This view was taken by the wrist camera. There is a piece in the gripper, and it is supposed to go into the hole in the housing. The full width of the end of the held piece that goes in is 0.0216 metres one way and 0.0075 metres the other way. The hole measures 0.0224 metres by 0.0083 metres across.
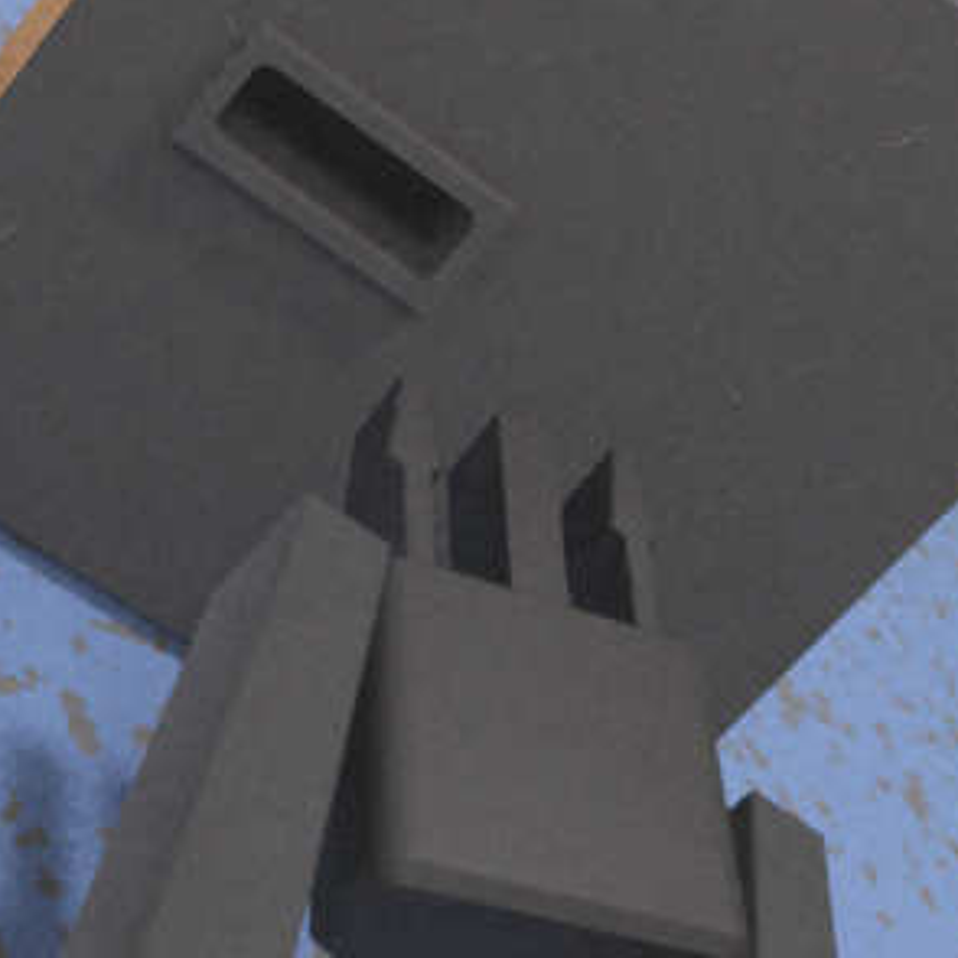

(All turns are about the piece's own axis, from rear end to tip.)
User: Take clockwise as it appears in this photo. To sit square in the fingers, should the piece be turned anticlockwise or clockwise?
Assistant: Clockwise
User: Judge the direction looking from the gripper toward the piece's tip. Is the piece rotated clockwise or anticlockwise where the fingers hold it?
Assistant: Anticlockwise
